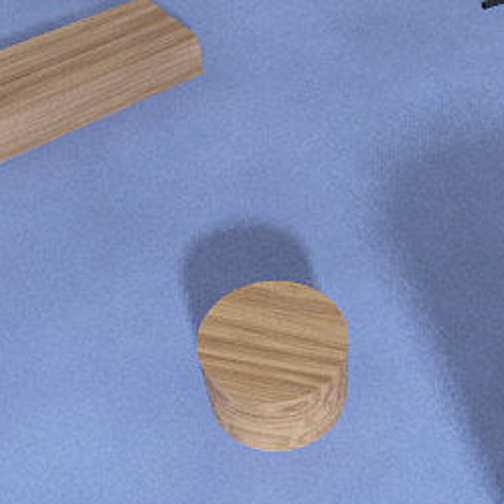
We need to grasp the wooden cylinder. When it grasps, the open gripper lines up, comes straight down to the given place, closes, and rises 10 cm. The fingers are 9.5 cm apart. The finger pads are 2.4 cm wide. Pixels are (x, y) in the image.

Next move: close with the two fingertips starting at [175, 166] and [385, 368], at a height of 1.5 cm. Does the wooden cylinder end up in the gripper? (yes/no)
no
